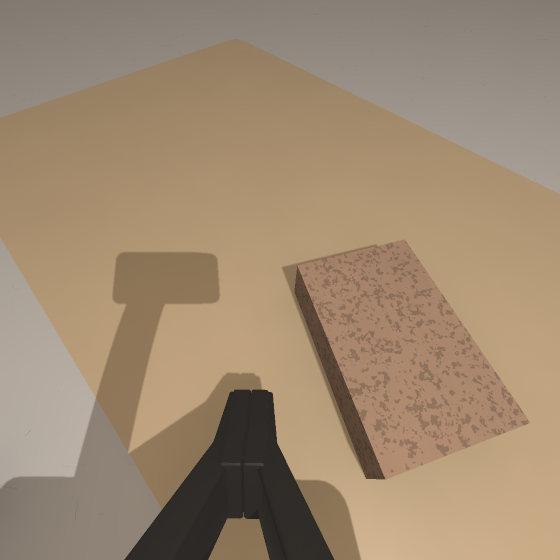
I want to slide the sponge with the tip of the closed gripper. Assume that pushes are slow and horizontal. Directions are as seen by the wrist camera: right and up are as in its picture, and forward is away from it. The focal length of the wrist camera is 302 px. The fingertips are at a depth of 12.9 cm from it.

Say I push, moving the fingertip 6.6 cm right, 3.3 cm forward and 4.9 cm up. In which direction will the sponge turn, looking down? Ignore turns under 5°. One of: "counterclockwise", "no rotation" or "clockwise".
clockwise
